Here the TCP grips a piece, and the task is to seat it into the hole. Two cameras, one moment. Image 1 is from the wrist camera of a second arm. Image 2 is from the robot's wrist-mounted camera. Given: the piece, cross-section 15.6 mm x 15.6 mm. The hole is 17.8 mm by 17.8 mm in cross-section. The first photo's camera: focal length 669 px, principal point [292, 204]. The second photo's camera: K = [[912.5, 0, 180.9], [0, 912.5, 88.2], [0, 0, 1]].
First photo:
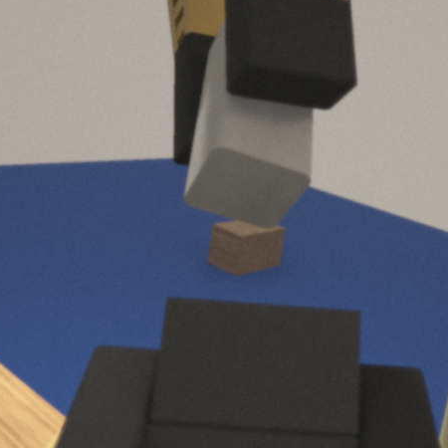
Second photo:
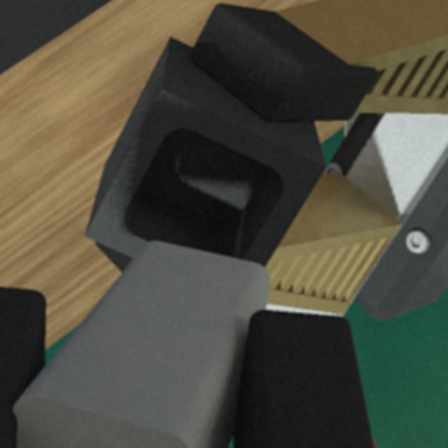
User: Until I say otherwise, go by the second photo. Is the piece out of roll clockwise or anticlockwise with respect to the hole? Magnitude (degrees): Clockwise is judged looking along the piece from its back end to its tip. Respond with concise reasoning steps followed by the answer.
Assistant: Across its tip, its midline runs from [136, 297] to [263, 327]
Matched to the hole, that would run from [142, 277] to [256, 348]
So it's rolled about 21° anticlockwise
Answer: 21° anticlockwise
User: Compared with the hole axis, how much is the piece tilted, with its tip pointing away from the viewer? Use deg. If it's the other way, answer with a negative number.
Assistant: +6
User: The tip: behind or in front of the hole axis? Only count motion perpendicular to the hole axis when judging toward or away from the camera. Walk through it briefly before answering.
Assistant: The second photo: tip at [198, 312], hole at [203, 202]
The first photo: tip at [246, 190], hole at [262, 322]
Let g be the gap along the axis, d the offset away from the second photo's camera, and s the offset to the right in the second photo
s ≈ 0.0 mm
In the second photo it looks 12.9 mm out along the axis: 0.46 g + 0.89 d = 12.9
In the first photo it looks 19.3 mm out along the axis: 0.98 g + 0.08 d + 0.18 s = 19.3
Solving: g = 19.3 mm, d = 4.5 mm
Answer: Behind
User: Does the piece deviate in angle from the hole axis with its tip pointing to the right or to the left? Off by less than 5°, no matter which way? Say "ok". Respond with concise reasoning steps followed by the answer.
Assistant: Tip at [198, 312]
20 mm back along its center line: [145, 405]
If it were straight, that would be at [194, 430]
The difference has a component of 49.6 px to the left
At about 10.25 px/mm, that's 49.6 / 10.25 = 4.8 mm
Its back end leans asin(4.8 / 20) = 14° that way, so its tip points to the right
Answer: Right
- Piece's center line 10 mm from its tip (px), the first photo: [251, 141]
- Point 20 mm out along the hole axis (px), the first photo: [273, 193]
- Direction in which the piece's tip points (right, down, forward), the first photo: [-0.04, 0.80, -0.60]
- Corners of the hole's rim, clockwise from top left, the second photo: [173, 120], [292, 177], [231, 279], [116, 227]
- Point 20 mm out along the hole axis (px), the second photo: [200, 282]
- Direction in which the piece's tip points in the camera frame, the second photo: [0.28, -0.22, 0.93]
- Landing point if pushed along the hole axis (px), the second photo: [201, 231]
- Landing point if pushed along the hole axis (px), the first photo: [234, 317]
